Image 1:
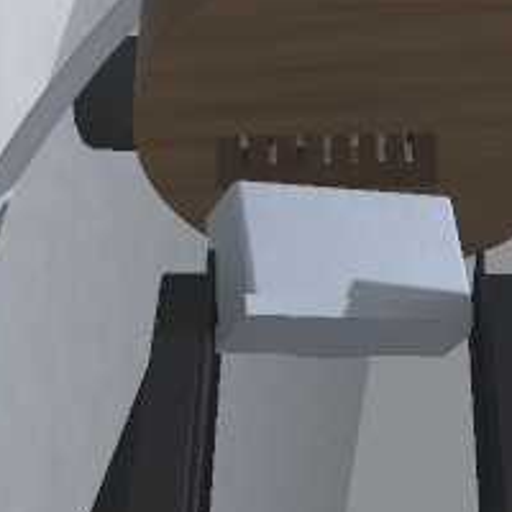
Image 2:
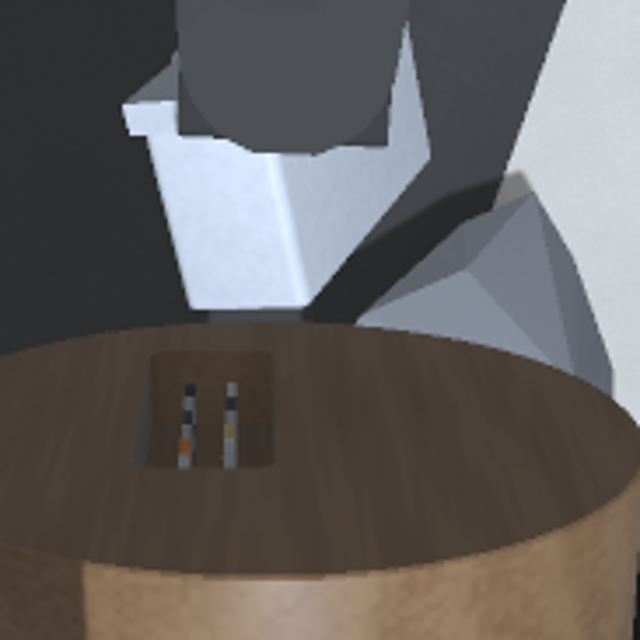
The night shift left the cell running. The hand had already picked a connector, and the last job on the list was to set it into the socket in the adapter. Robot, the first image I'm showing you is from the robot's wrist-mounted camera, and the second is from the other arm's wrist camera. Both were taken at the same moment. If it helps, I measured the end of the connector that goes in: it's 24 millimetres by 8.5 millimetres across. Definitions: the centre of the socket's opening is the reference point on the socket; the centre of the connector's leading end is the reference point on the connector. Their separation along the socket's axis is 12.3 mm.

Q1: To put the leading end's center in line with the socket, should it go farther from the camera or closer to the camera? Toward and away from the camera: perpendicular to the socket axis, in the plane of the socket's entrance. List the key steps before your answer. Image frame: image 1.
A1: Image 1: leading end at (329,207), socket at (327,162)
Image 2: leading end at (317,230), socket at (207,404)
Let g be the gap along the axis, d the offset away from image 1's camera, and s the offset to the right in image 1
s ≈ 0.0 mm
In image 1 it looks 4.5 mm out along the axis: 0.76 g + 0.65 d = 4.5
In image 2 it looks 7.4 mm across the axis (right is positive): -1.0 d - 0.02 s = 7.4
Solving: g = 12.2 mm, d = -7.4 mm
Answer: Farther
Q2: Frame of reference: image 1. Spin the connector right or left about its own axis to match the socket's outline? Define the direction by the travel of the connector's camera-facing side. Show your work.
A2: Across its leading end, its midline runs from (217,199) to (432,214)
Matched to the socket, that would run from (210,223) to (446,191)
So it's rolled about 24° right
Answer: Left
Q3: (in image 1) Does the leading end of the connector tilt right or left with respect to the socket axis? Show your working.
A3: Leading end at (329,207)
10 mm back along its center line: (345,298)
If it were straight, that would be at (332,288)
The difference has a component of 13.2 px right
At about 10.32 px/mm, that's 13.2 / 10.32 = 1.3 mm
Its rear end leans asin(1.3 / 10) = 7° that way, so its leading end points left
Answer: Left
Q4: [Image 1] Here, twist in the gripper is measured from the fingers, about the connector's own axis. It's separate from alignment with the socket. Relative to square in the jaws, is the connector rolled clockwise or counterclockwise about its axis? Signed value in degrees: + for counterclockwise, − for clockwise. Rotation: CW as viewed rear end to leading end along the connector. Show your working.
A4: Across its leading end, its midline runs from (217,199) to (432,214)
Square in the fingers, that would run from (210,224) to (447,190)
So it's rolled about 25° clockwise
Answer: -25
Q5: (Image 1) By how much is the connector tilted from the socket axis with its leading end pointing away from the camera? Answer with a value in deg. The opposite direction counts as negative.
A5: -12
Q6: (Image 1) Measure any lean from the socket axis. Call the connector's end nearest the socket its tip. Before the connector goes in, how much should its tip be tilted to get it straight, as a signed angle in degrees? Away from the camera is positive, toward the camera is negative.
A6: +12°
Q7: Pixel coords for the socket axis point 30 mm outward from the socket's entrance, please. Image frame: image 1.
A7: (334,397)
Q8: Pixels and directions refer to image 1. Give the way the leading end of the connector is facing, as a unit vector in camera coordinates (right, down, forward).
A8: [-0.16, -0.91, 0.39]
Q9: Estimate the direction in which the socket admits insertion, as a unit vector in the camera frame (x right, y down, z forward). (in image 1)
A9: [-0.03, -0.81, 0.58]
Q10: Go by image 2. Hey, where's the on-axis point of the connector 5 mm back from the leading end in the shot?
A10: (302,160)
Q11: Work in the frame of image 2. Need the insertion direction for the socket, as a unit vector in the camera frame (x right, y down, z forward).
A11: [0.00, 0.92, 0.39]
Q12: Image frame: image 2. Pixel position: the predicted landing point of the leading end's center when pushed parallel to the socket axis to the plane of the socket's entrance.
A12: (315,404)
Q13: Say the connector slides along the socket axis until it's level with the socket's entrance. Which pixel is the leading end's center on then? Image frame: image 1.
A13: (326,116)
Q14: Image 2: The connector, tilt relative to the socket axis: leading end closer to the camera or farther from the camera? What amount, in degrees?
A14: 8 deg farther
